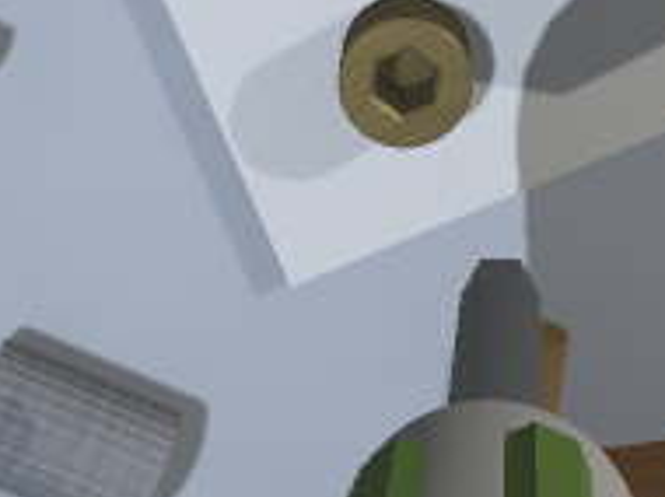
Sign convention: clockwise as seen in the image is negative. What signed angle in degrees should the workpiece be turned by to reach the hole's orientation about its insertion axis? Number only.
23

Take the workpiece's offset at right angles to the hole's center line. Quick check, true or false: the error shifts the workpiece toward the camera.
False

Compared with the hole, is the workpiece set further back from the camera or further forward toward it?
Further back

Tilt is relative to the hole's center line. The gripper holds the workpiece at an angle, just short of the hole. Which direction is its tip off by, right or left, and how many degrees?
Right, 3 degrees

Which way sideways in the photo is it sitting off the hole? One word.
right

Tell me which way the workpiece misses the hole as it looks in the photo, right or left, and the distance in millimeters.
Right, 11.7 millimeters

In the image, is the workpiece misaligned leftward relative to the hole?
No

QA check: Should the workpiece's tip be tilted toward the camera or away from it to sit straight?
The tip should be tilted 11° toward the camera.
